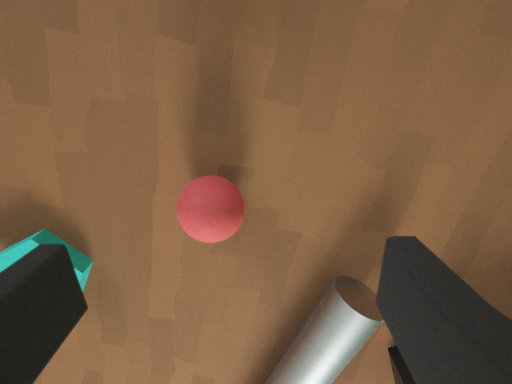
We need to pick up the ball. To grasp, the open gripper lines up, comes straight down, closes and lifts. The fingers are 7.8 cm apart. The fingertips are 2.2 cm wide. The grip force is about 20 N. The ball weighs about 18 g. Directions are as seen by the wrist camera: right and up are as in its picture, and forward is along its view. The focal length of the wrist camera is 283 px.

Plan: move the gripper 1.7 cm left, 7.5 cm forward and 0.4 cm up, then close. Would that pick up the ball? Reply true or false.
false
